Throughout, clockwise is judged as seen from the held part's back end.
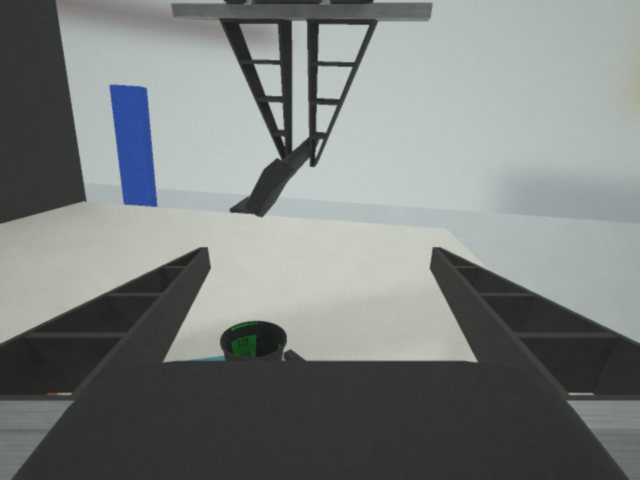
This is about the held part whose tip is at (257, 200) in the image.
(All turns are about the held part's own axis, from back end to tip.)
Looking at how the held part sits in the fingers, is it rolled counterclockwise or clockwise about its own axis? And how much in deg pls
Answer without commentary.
Counterclockwise, 30 degrees
